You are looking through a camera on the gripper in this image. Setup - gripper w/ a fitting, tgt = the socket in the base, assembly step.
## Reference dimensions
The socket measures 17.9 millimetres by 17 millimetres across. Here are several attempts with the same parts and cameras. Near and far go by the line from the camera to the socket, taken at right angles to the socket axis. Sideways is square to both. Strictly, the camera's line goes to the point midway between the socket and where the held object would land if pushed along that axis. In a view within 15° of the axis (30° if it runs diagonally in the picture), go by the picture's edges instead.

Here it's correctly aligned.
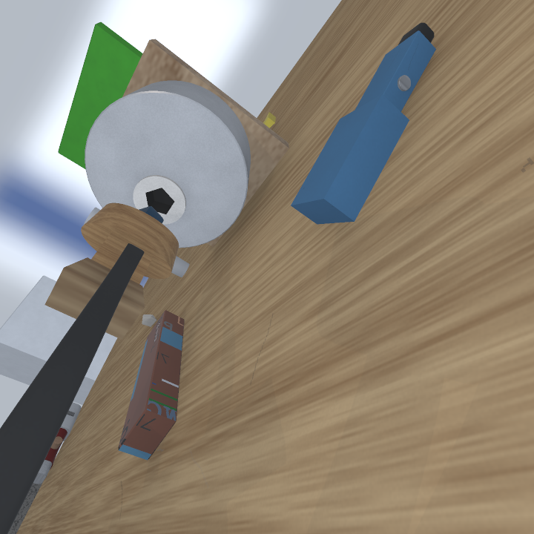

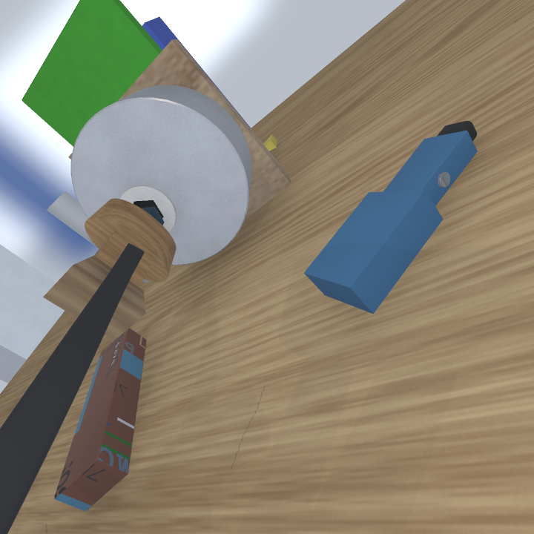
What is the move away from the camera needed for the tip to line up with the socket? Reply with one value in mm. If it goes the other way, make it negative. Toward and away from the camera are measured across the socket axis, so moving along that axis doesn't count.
-0.3
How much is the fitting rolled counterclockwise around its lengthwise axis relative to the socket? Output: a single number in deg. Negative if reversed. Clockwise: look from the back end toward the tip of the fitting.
3
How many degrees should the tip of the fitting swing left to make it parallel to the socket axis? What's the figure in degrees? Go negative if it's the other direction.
0

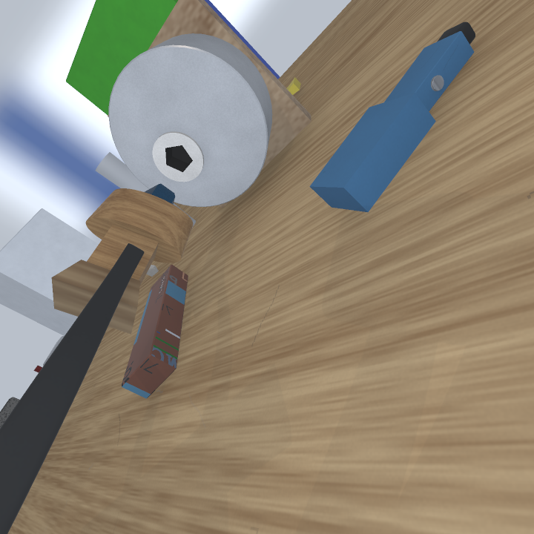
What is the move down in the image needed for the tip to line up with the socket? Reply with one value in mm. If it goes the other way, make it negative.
-2.6
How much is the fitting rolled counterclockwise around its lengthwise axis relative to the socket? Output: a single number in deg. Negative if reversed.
20
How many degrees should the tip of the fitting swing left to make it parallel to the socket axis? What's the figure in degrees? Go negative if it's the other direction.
4

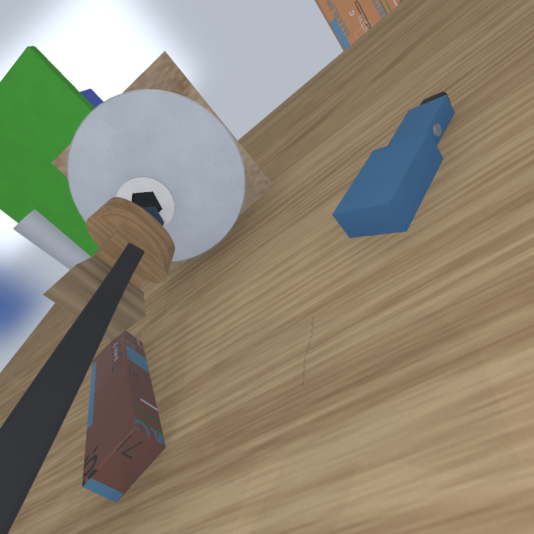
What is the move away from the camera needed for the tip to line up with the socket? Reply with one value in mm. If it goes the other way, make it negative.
-3.6
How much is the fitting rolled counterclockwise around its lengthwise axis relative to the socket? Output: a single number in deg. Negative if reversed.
1
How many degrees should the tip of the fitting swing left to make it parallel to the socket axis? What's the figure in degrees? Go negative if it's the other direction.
5

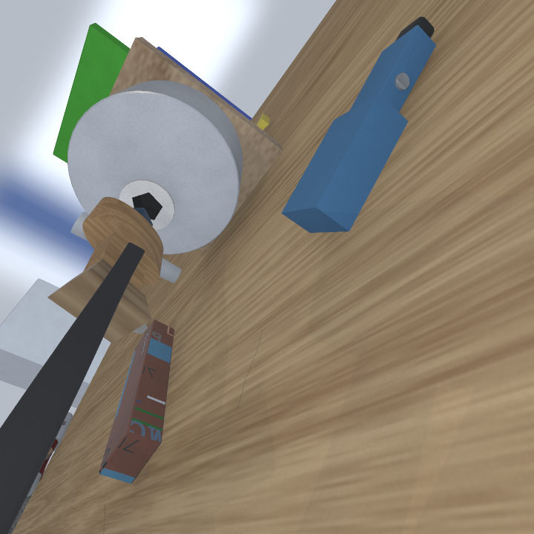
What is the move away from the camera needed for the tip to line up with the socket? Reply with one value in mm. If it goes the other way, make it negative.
-2.1
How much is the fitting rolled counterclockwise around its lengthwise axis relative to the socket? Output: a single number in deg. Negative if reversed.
-21
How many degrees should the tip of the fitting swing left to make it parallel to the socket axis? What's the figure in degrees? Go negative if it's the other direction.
-6

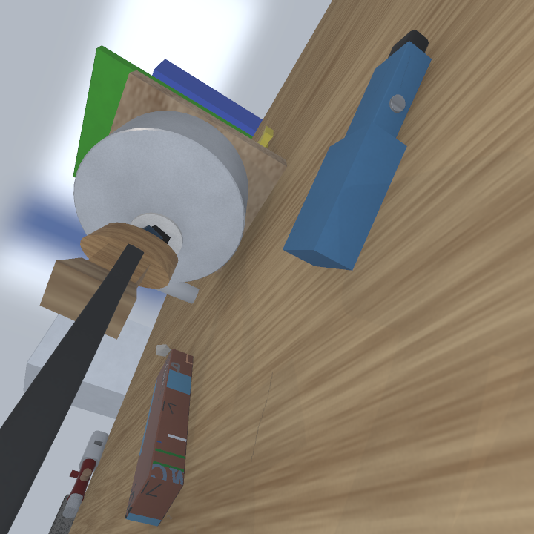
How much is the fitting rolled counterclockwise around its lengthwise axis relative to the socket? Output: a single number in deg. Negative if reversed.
1
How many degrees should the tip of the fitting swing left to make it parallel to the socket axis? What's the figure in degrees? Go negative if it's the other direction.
6

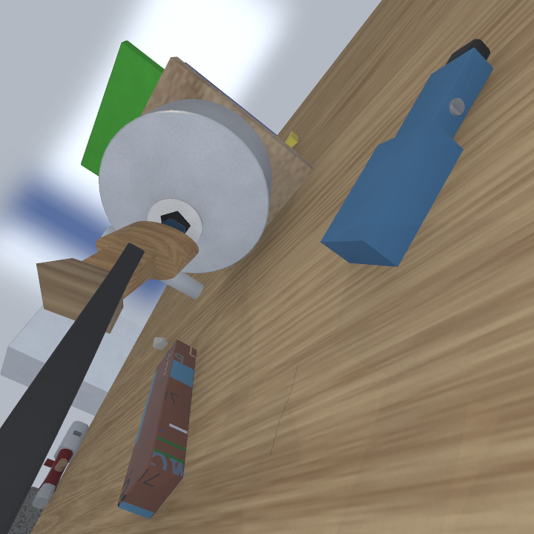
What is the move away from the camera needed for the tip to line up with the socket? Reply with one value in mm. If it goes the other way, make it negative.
-0.5
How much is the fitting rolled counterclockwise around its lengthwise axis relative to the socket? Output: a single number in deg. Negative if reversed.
27
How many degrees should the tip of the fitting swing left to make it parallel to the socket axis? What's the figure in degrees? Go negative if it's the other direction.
15

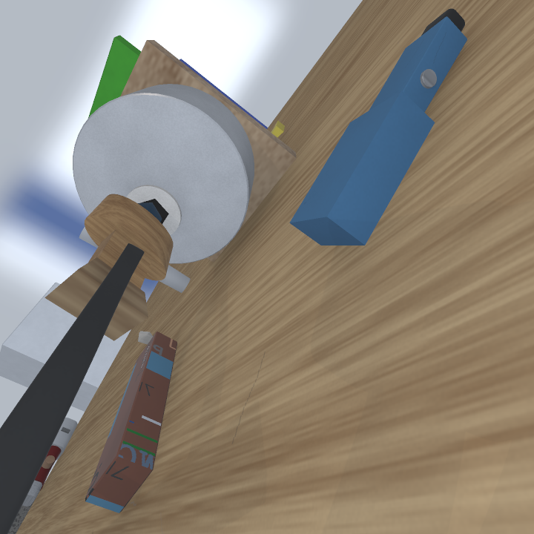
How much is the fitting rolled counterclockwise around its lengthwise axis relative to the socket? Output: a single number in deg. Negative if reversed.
-15
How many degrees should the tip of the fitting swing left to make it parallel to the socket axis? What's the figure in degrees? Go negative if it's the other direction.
-6
